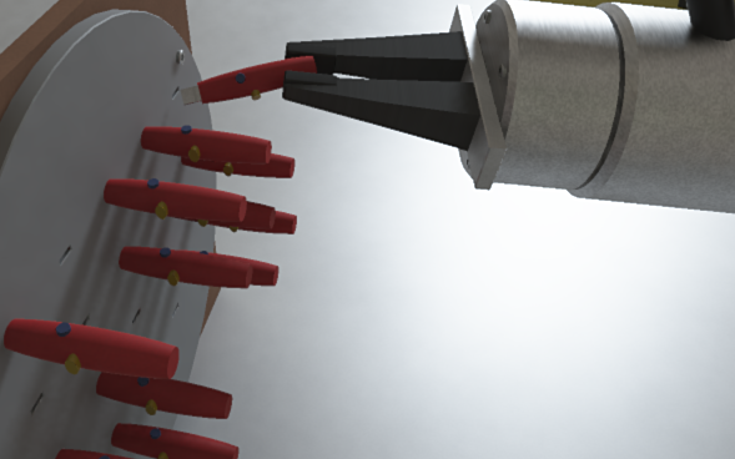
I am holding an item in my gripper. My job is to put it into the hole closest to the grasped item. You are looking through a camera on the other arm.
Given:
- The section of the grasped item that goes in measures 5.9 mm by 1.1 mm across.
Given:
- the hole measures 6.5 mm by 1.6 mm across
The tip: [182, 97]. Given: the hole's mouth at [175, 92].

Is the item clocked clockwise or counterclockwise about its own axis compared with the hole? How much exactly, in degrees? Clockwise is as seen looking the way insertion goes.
Unclear from this view: probably between 16° counterclockwise and 52° counterclockwise. I'd look again from closer, or from another side.
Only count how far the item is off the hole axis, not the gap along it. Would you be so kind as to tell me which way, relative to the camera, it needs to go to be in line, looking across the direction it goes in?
Away from the camera
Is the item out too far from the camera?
No
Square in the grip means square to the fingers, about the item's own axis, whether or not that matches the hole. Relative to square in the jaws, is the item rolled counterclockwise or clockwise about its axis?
counterclockwise
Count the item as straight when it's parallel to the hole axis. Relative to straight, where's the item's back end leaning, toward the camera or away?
It's leaning away from the camera.
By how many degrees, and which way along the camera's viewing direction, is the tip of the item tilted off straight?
20° toward the camera
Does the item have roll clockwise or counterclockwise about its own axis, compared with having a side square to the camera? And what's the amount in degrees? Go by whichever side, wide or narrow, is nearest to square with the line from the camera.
Unclear from this view: probably between 42° clockwise and 6° clockwise. I'd look again from closer, or from another side.
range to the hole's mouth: 29.5 cm
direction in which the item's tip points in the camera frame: [-0.97, 0.24, -0.09]
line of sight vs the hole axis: 69°
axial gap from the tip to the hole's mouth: 3.6 mm
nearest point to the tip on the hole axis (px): [184, 93]
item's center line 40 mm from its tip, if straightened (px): [288, 108]
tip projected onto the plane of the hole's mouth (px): [172, 96]
